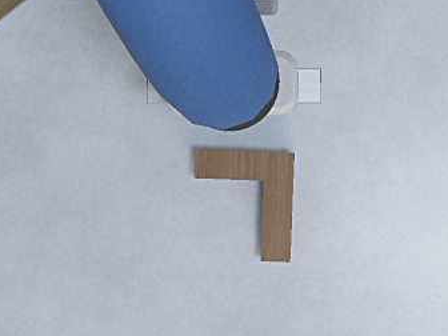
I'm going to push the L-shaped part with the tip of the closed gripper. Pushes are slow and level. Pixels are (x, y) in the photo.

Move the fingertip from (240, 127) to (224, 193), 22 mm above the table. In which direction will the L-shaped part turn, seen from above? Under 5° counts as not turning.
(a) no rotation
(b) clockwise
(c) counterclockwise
c
